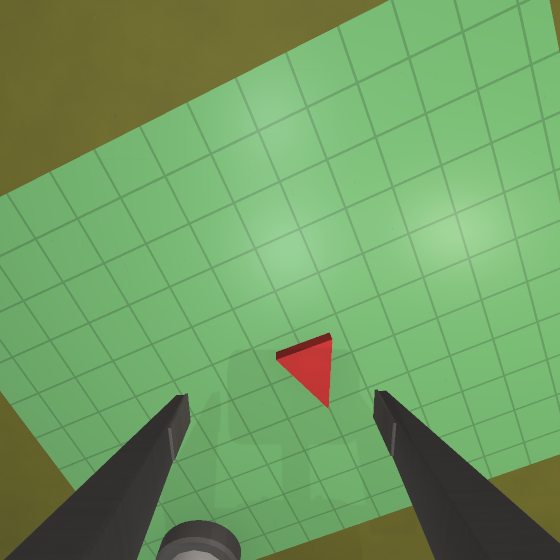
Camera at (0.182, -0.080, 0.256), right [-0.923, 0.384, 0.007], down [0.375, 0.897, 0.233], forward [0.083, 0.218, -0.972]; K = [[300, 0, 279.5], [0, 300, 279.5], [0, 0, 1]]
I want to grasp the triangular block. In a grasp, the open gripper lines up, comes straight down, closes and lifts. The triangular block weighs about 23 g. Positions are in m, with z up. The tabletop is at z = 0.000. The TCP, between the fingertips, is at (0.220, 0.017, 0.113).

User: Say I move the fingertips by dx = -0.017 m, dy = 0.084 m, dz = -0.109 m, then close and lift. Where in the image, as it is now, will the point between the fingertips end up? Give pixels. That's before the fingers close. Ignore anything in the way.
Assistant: (330, 397)

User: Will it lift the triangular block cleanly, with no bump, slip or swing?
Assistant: Yes.

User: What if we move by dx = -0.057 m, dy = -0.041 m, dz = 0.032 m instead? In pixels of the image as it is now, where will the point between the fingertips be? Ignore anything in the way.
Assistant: (378, 324)

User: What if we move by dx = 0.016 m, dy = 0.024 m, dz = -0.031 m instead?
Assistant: (273, 412)

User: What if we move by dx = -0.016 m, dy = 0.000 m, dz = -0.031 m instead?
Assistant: (304, 365)

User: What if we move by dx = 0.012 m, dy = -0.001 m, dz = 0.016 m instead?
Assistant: (258, 432)

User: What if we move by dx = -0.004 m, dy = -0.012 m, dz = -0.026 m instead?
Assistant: (280, 359)

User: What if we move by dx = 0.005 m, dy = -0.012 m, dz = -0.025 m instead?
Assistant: (266, 365)

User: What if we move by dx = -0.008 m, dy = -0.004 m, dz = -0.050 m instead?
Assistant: (289, 350)

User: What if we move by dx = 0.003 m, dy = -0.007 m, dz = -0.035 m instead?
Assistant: (272, 363)
